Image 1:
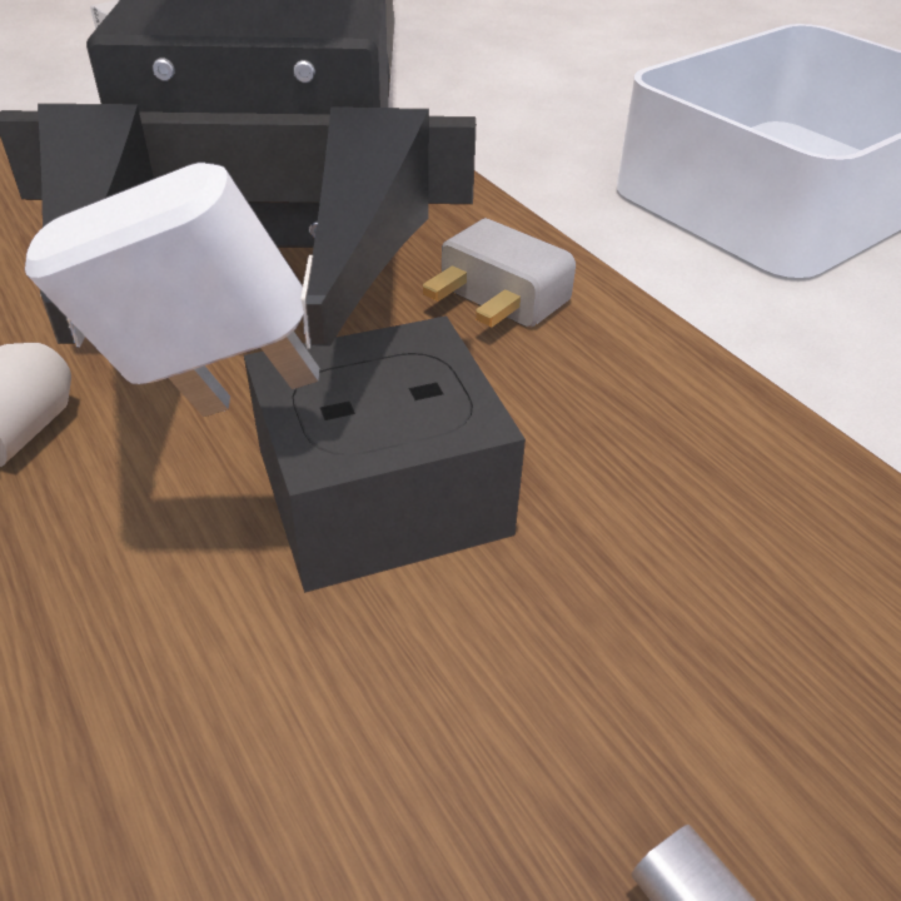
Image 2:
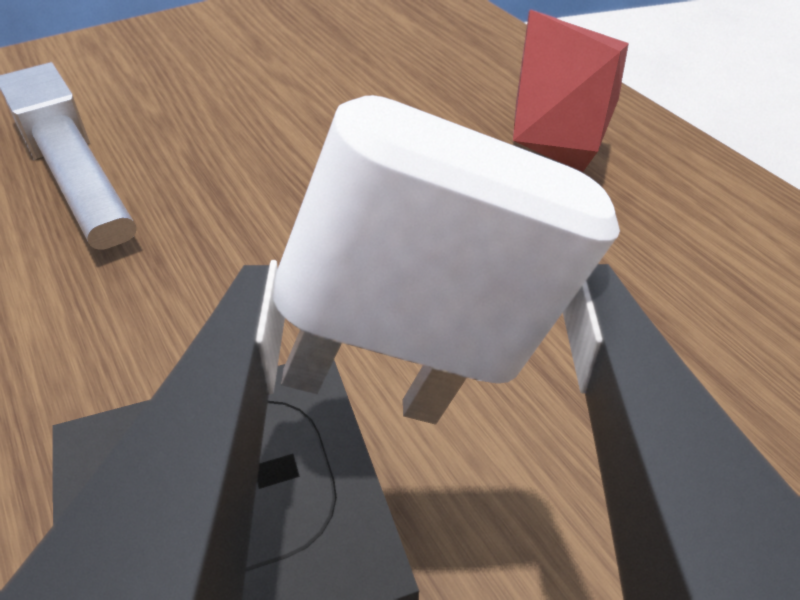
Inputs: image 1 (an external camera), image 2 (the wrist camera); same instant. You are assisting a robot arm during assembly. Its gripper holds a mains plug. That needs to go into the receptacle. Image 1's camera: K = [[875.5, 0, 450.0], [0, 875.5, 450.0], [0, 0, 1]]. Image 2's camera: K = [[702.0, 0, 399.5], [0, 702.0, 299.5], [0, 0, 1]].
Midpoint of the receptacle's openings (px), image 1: [382, 400]
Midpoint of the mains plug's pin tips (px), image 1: [261, 394]
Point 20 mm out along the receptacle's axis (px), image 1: [379, 331]
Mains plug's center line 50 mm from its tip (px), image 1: [117, 213]
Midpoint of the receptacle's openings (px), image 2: [214, 489]
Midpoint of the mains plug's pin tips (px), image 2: [360, 398]
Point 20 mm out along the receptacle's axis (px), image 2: [189, 424]
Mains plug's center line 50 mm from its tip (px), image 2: [489, 158]
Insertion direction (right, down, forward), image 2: [0.00, 0.70, 0.72]
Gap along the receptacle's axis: 11.1 mm
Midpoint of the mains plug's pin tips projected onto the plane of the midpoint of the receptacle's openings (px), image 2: [362, 434]
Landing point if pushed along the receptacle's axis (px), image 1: [268, 432]

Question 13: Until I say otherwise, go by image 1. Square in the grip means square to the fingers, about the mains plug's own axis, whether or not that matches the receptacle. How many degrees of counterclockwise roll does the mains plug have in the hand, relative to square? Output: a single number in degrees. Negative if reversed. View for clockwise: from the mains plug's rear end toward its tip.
1.4

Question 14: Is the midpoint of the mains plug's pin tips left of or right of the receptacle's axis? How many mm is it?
Left, 26.9 mm

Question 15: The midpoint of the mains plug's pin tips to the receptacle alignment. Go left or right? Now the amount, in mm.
Right, 26.9 mm

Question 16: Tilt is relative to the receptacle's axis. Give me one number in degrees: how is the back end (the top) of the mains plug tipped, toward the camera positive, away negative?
+3.4°

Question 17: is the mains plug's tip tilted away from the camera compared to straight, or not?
yes

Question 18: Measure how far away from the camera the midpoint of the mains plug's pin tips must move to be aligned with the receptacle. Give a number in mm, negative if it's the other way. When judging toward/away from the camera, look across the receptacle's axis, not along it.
7.4

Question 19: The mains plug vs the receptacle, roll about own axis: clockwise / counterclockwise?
Clockwise

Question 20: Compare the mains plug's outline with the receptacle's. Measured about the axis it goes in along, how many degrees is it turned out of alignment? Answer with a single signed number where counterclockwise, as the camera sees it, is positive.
-19.3 degrees

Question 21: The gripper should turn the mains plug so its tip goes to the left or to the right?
So the tip goes to the left.

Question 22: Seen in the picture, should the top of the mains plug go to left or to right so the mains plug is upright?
right
